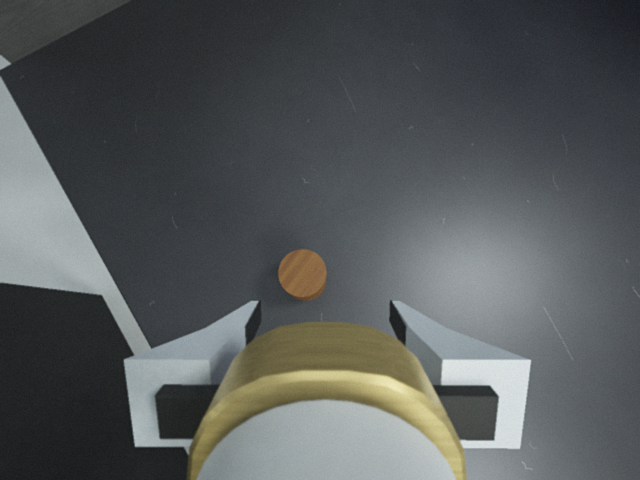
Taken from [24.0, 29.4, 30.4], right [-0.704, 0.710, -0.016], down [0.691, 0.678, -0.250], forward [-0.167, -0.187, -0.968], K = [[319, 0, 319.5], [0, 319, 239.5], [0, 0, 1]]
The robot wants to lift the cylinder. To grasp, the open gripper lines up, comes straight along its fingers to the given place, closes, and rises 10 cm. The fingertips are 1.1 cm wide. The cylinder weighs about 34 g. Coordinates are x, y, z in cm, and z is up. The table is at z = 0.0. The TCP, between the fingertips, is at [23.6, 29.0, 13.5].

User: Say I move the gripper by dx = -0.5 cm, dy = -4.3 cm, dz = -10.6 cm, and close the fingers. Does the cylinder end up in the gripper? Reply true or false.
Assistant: true

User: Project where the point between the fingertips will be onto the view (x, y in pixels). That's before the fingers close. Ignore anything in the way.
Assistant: [293, 275]
